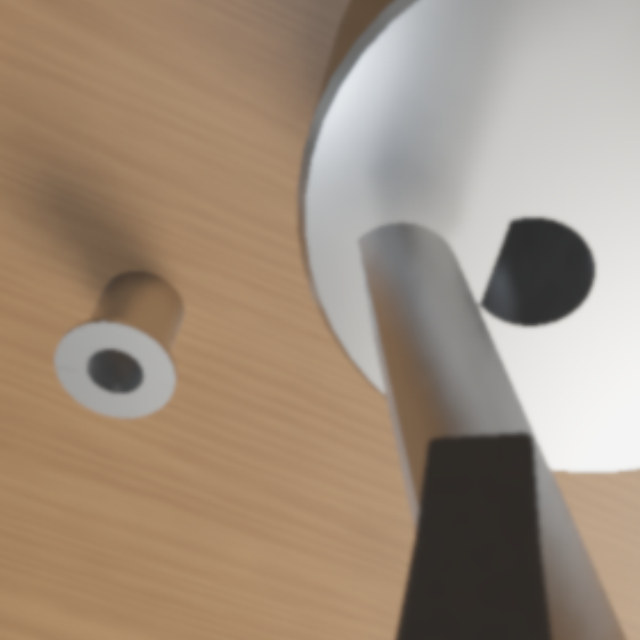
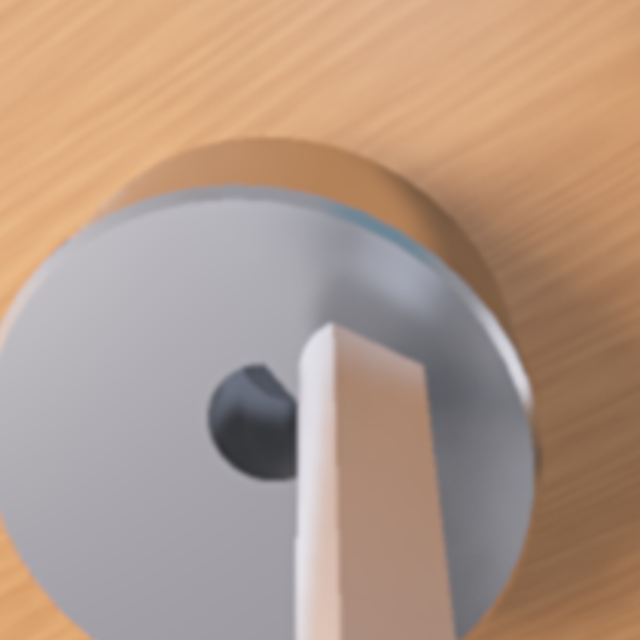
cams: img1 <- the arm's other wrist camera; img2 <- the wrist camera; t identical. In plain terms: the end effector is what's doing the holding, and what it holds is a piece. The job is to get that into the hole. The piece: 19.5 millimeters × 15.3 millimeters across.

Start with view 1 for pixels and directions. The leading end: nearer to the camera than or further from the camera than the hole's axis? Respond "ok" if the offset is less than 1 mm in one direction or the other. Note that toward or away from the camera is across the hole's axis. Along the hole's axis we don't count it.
Nearer

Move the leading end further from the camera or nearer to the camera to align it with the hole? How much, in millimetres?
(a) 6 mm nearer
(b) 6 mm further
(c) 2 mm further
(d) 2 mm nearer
b

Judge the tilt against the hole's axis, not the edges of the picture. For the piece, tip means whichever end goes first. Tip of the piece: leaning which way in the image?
Left

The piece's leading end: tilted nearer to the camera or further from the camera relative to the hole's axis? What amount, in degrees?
Further, 11 deg

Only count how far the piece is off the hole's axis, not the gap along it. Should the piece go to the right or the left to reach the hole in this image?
The right

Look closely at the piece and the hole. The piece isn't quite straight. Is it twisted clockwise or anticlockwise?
anticlockwise
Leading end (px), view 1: [400, 282]
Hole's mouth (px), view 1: [532, 273]
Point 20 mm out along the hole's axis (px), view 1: [536, 341]
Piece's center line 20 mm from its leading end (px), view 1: [415, 332]
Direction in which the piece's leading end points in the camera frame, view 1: [-0.18, -0.45, 0.87]
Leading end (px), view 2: [361, 373]
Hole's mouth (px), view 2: [269, 425]
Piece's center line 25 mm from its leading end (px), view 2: [367, 477]
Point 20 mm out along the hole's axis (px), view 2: [256, 475]
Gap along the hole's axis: 13 mm
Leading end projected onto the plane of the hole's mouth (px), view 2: [364, 345]
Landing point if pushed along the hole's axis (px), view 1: [404, 241]
